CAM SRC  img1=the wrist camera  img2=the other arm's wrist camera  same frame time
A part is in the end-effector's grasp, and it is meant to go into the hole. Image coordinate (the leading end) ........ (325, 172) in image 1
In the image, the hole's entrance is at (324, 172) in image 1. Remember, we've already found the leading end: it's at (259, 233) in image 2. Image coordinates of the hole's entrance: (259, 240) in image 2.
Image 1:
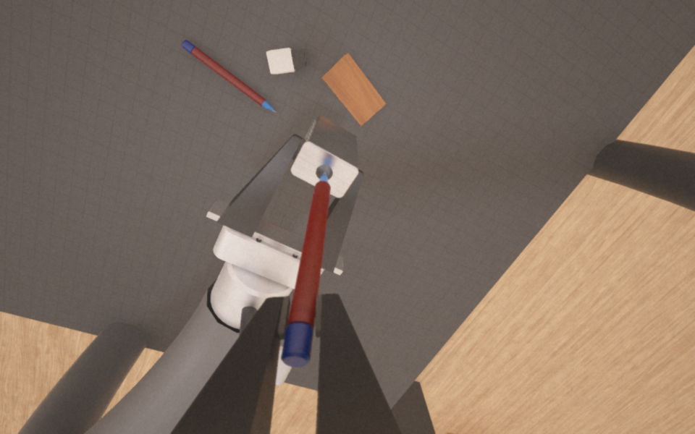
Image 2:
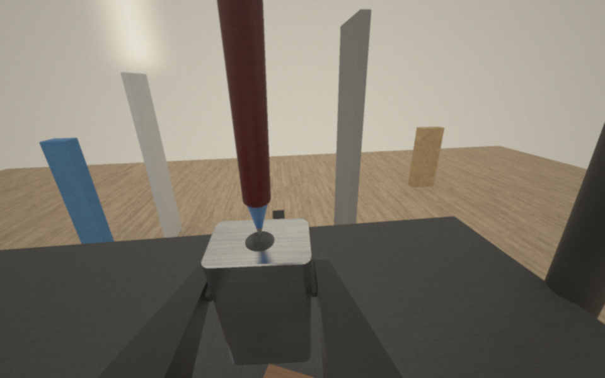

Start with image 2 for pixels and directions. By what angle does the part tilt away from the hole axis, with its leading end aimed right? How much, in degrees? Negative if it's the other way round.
-2
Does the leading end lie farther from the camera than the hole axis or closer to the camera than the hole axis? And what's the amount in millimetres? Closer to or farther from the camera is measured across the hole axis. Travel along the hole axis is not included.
farther, 1.6 mm
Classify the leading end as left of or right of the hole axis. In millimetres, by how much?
right, 0.3 mm
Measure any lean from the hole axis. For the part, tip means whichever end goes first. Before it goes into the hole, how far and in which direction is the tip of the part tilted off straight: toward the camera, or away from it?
7° away from the camera
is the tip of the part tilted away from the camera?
yes
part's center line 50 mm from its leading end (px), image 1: (317, 219)
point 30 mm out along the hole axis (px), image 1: (320, 193)
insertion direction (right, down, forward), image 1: [0.02, -0.54, 0.84]
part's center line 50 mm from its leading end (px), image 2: (249, 115)
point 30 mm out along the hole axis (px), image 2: (251, 176)
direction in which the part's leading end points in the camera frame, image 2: [-0.04, 0.80, 0.60]
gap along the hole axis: 2.4 mm
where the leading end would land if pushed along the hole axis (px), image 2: (260, 238)
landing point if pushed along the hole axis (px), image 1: (325, 170)
